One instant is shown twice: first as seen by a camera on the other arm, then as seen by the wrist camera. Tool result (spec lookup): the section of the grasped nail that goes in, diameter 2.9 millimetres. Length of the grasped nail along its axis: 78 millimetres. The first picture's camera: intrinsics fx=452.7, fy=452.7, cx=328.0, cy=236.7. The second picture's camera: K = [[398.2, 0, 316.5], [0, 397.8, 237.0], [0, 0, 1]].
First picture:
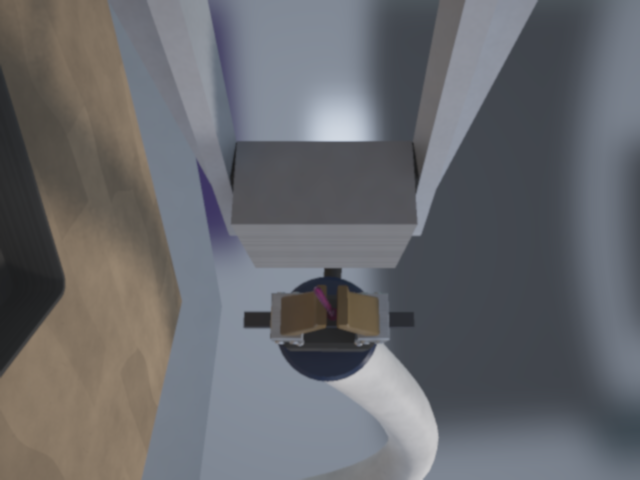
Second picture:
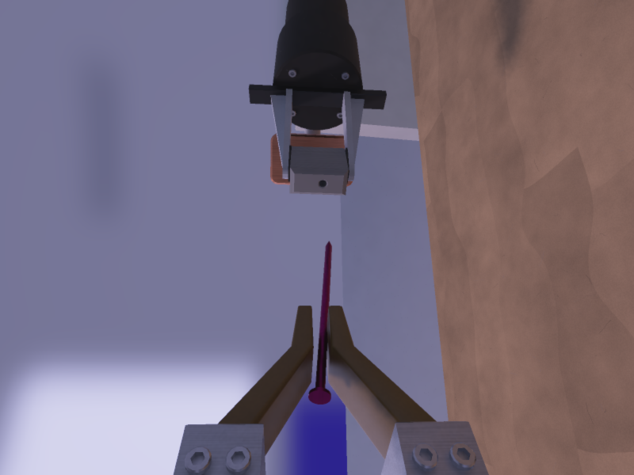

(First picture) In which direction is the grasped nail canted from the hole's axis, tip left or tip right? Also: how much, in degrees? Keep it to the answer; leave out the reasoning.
5° left
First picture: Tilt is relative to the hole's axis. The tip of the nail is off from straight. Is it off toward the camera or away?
toward
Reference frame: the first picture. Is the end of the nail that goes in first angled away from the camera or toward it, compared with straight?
toward
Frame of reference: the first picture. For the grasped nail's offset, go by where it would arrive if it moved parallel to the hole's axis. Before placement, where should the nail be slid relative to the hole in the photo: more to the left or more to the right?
It should be slid more to the right.
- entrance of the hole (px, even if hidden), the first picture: [315, 238]
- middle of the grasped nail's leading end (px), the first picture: [316, 288]
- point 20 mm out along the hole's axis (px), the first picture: [317, 261]
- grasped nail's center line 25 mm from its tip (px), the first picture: [322, 299]
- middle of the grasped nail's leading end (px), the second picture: [329, 241]
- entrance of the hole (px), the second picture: [322, 184]
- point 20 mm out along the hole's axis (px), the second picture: [324, 203]
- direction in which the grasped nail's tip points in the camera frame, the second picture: [0.06, -0.54, 0.84]
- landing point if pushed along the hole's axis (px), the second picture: [325, 184]
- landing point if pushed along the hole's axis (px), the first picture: [310, 239]
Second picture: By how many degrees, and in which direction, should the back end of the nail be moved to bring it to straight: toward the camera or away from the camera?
4°, away from the camera
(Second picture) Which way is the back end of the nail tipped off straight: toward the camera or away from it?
The back end is tipped toward the camera.
